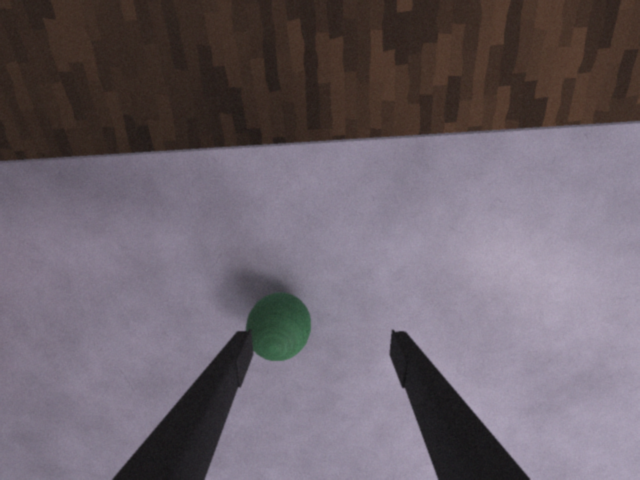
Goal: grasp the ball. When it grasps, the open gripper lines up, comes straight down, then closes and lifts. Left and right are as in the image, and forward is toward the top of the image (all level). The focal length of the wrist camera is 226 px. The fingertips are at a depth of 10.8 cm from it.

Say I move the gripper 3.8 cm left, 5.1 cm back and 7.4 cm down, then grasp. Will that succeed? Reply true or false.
true
